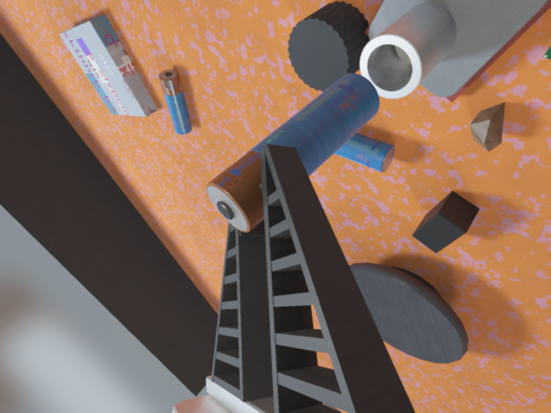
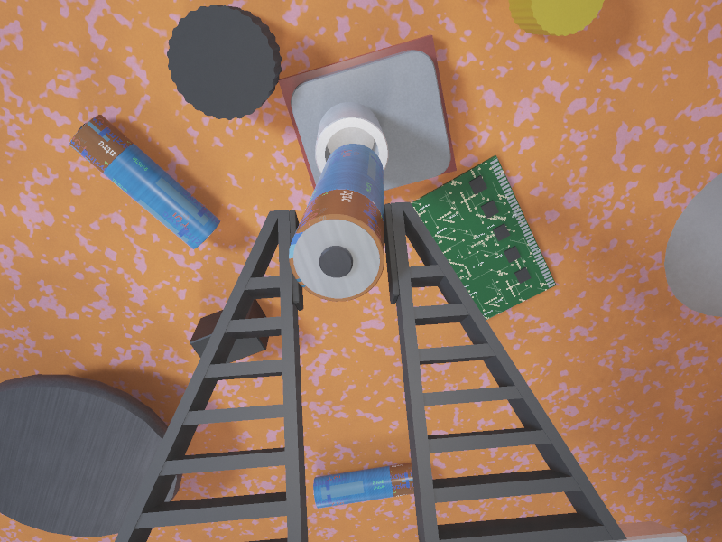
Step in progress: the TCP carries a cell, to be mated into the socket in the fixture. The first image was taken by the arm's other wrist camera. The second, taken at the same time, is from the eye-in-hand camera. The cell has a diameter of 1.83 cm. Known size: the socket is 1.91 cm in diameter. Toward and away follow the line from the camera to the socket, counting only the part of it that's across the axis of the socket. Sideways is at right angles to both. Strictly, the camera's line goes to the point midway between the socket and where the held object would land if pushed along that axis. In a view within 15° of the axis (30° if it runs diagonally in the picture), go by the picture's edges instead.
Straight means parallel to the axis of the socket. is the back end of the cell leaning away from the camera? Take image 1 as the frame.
yes
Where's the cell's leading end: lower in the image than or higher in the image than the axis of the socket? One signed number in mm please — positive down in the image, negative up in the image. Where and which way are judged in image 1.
-0.1
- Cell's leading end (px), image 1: (358, 96)
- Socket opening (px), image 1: (388, 68)
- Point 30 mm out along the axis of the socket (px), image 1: (348, 105)
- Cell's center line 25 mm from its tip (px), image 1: (314, 134)
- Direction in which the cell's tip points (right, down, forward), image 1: [0.67, -0.62, 0.40]
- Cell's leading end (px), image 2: (354, 173)
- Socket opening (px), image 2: (351, 154)
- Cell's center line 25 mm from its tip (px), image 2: (349, 197)
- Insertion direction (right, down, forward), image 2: [-0.04, -0.46, 0.89]
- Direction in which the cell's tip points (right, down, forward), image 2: [0.04, -0.43, 0.90]
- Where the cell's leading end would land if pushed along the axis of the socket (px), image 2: (351, 154)
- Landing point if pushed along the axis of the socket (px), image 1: (388, 68)
